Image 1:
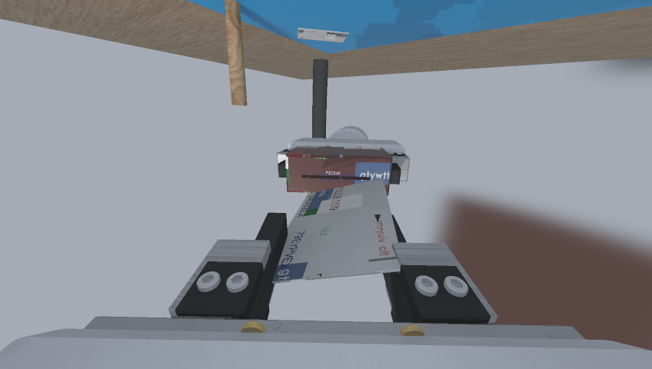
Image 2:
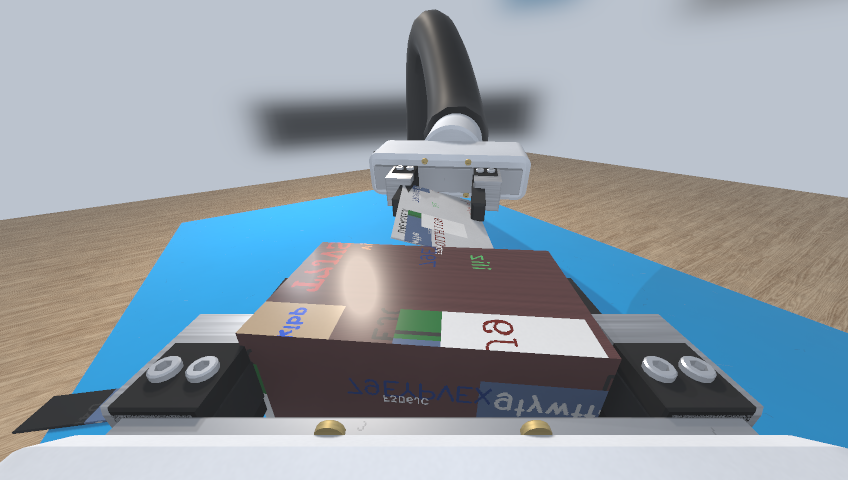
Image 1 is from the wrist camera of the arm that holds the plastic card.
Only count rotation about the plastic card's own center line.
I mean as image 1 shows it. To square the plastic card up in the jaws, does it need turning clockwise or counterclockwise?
clockwise
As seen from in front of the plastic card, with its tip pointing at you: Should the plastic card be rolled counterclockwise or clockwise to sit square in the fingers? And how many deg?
16.2° counterclockwise
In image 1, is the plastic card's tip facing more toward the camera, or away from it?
away
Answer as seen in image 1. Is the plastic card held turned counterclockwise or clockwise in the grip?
counterclockwise
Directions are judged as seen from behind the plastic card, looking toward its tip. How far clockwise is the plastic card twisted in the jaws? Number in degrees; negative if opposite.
-16.2
